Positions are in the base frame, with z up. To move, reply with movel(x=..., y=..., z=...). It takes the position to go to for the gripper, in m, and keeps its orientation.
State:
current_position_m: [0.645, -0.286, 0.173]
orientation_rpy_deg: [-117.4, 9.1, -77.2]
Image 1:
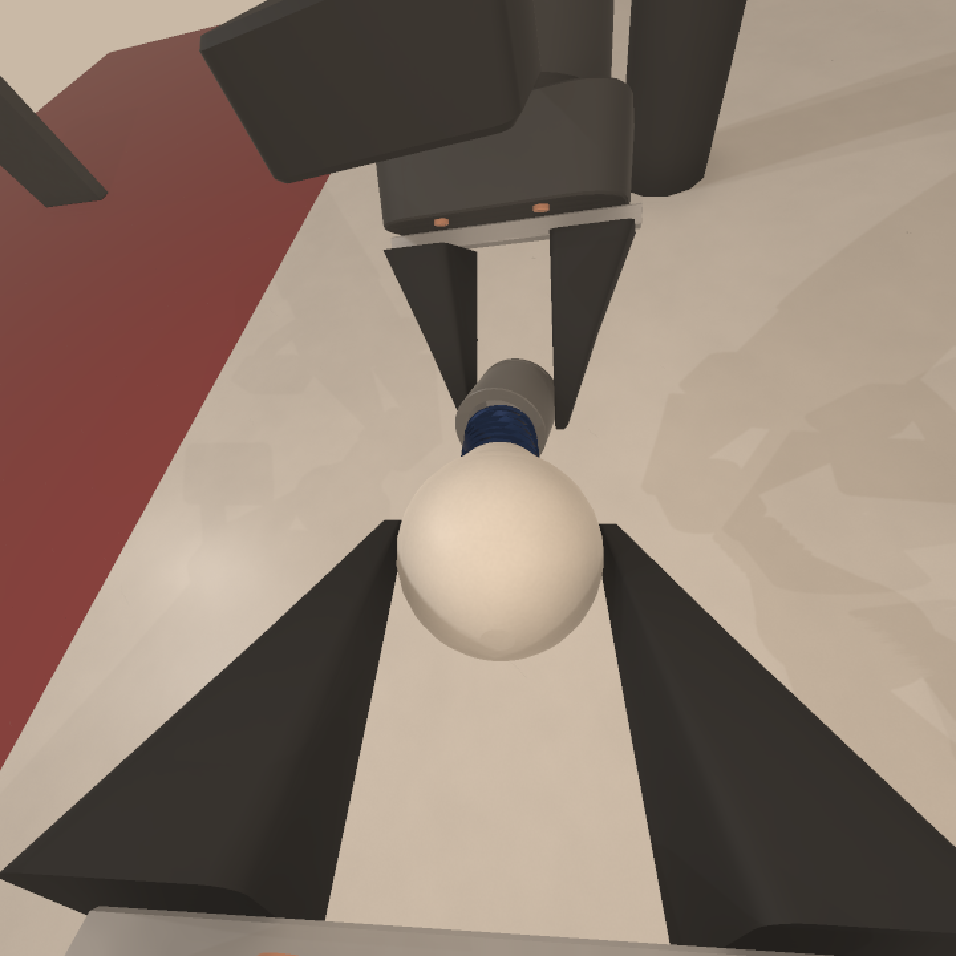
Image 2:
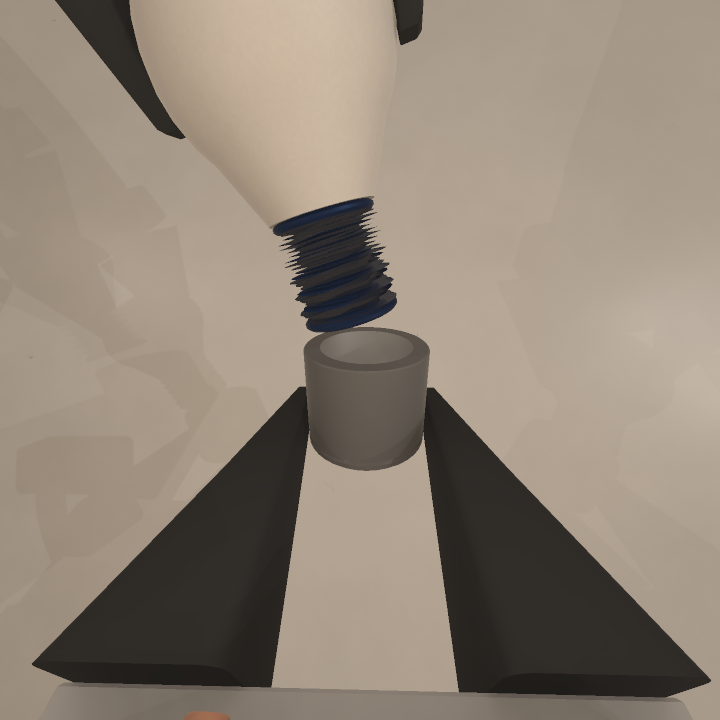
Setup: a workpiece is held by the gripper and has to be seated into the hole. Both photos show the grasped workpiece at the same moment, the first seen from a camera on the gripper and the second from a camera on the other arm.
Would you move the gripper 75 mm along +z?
movel(x=0.645, y=-0.286, z=0.248)
